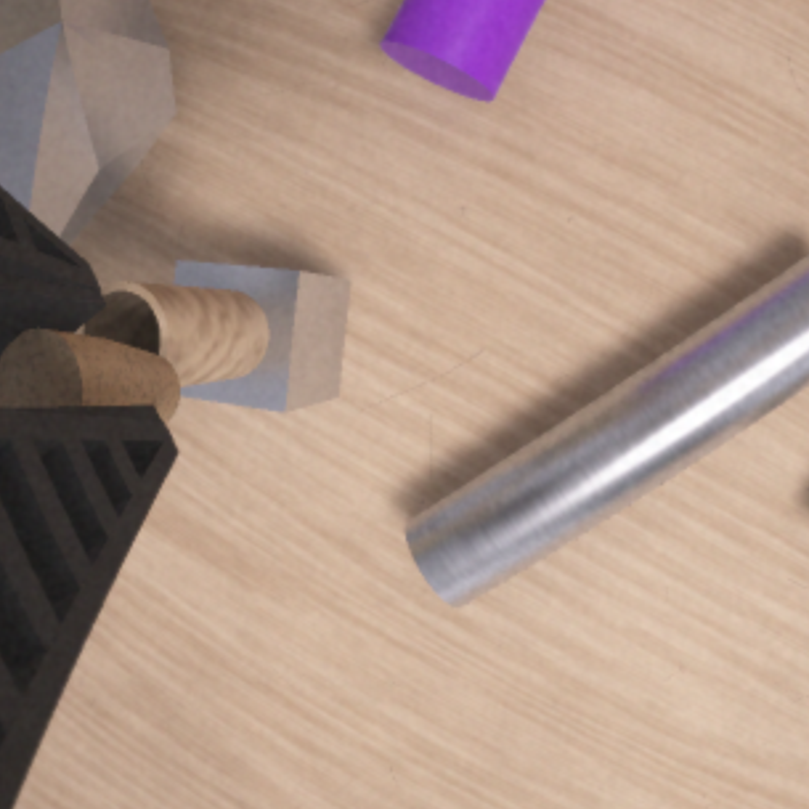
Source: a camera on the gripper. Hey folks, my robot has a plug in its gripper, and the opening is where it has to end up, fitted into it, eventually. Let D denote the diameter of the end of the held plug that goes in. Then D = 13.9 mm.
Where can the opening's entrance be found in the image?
(120, 338)

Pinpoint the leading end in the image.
(148, 391)

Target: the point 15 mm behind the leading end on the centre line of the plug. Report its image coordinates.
(85, 391)

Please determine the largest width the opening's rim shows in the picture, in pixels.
96

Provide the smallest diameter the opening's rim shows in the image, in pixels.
77

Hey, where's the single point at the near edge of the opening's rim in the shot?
(160, 334)

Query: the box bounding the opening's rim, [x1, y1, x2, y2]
[83, 290, 160, 386]

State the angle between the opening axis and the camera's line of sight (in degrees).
35

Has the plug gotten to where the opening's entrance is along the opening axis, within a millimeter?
Yes

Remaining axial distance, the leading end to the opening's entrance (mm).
1 mm

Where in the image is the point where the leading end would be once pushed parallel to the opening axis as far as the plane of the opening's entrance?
(151, 391)

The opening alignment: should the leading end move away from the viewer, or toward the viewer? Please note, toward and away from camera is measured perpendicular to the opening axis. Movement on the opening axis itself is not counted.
Away

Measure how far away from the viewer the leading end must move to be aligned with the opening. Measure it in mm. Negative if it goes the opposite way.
5

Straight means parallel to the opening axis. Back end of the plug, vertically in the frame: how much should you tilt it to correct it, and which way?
5°, down
